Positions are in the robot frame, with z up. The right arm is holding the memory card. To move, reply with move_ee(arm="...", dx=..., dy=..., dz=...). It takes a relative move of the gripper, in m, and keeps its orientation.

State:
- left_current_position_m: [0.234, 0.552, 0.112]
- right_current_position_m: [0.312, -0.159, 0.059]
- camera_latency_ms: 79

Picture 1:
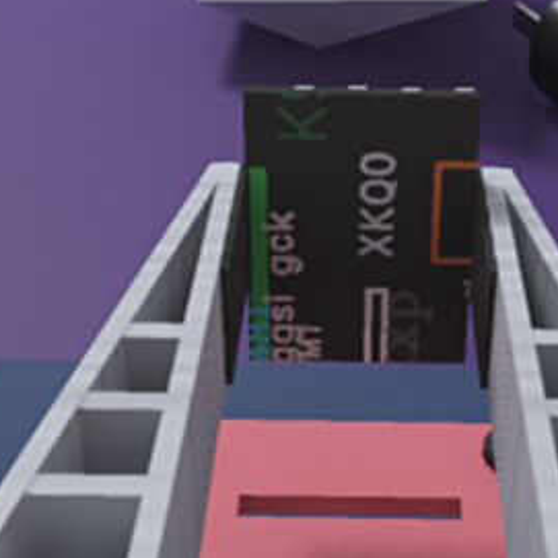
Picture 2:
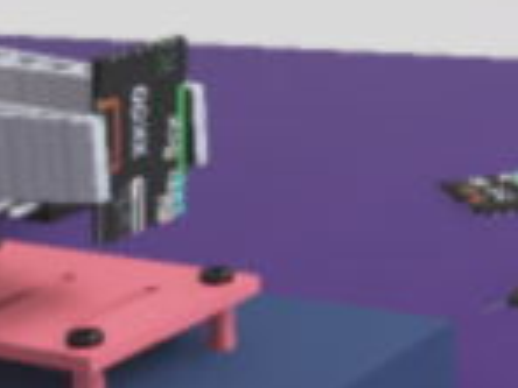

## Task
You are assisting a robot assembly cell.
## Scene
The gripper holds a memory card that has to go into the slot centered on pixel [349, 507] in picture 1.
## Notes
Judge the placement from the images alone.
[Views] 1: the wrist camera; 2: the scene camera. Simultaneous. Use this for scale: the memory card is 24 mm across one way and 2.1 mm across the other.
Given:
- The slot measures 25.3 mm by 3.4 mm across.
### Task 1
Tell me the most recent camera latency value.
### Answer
79 ms
